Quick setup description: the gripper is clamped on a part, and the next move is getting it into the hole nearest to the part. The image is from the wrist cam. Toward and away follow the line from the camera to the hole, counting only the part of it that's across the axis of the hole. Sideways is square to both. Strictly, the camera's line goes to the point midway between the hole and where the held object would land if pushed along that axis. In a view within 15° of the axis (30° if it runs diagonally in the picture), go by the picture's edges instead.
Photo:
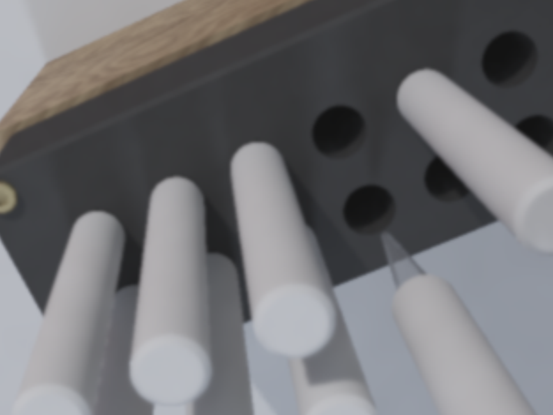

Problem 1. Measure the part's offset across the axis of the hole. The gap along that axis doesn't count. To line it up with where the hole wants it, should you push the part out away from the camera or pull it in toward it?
Pull in
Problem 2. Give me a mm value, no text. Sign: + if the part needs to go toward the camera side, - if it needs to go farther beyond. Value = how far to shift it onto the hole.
1.0
